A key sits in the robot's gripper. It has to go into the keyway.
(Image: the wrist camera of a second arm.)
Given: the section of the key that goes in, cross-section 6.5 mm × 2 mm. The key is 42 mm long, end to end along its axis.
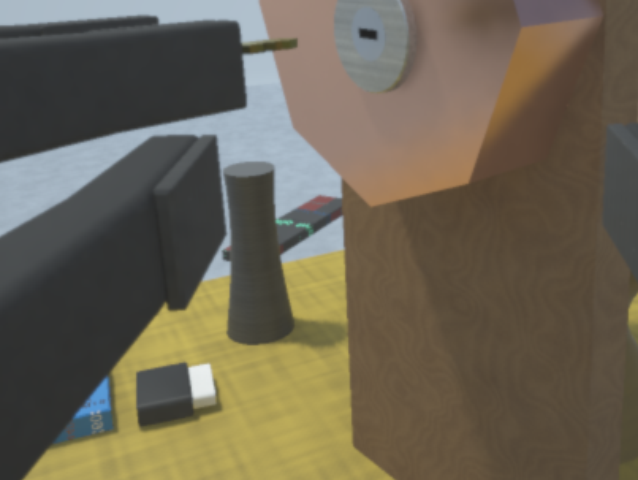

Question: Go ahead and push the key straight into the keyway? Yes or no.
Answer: No. Twist the key 2° clockwise, as seen from its rear end. Then push it straight in.
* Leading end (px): (295, 42)
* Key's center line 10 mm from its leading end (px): (254, 47)
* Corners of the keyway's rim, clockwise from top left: (358, 27), (377, 30), (377, 40), (359, 37)
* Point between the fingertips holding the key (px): (188, 57)
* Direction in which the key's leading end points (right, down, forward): [0.75, -0.18, 0.63]
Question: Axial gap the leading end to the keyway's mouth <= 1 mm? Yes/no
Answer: No
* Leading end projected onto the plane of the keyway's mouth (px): (368, 33)
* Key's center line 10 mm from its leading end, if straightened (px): (254, 47)
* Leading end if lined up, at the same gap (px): (295, 43)
